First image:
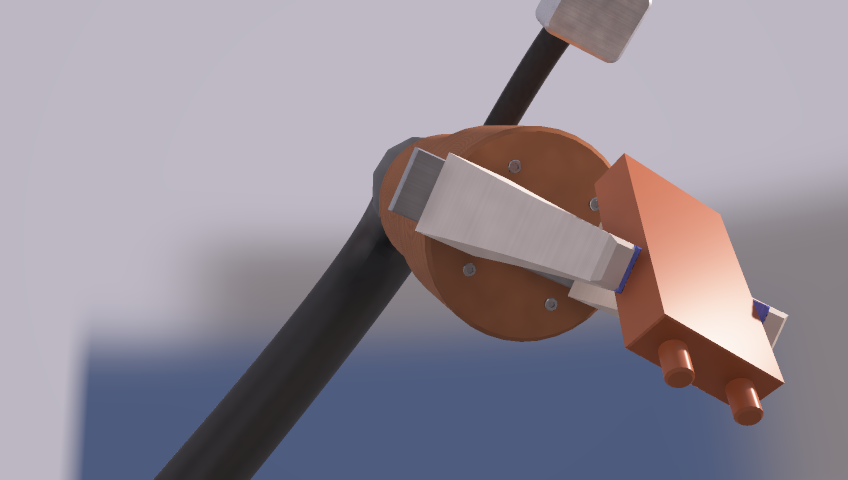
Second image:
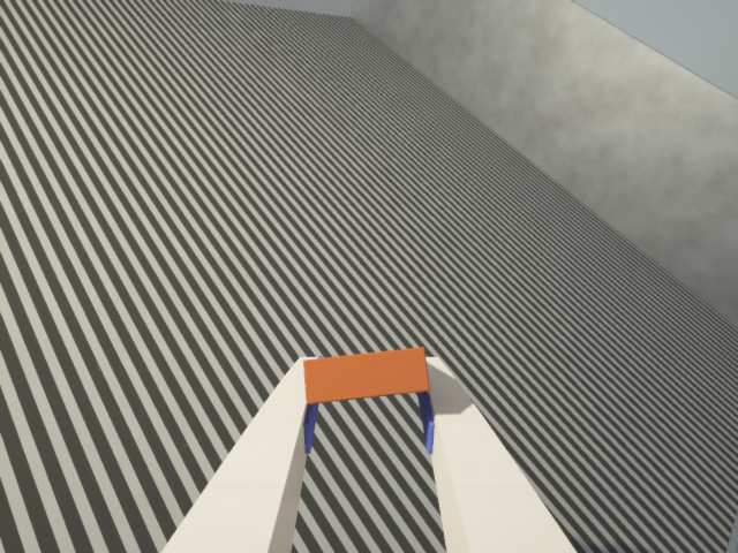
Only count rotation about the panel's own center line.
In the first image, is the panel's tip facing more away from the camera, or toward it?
toward

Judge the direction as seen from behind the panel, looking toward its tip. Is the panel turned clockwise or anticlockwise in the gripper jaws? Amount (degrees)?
anticlockwise, 6°
